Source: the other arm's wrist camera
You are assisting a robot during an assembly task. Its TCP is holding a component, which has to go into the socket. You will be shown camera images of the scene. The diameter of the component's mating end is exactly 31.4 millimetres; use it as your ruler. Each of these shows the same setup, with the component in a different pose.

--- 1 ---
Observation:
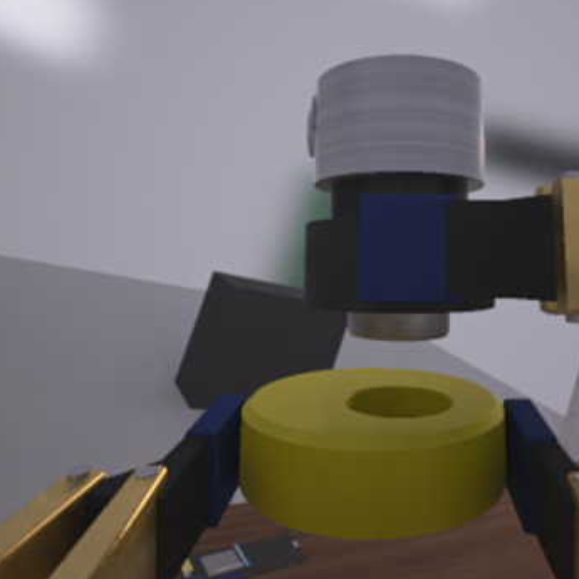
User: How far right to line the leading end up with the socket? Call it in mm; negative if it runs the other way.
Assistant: 0.0
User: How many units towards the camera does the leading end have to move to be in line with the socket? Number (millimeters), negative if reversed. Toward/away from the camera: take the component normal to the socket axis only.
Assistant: 0.0
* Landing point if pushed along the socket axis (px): [398, 400]

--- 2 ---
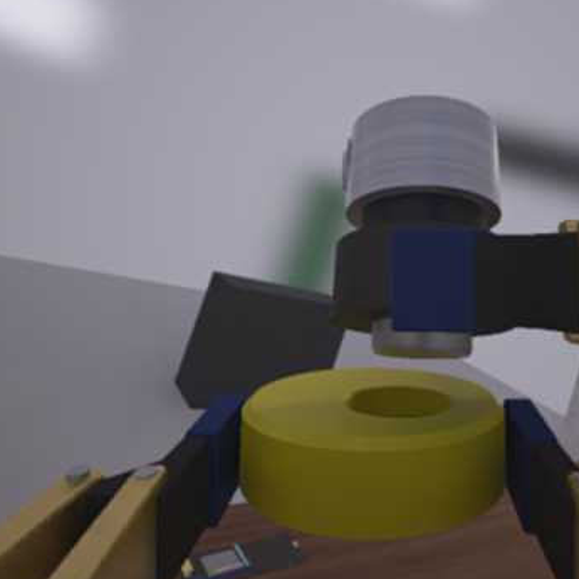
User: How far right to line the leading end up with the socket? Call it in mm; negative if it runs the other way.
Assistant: -7.1
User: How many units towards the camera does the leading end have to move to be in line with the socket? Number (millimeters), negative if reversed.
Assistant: 2.7
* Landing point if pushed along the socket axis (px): [421, 398]
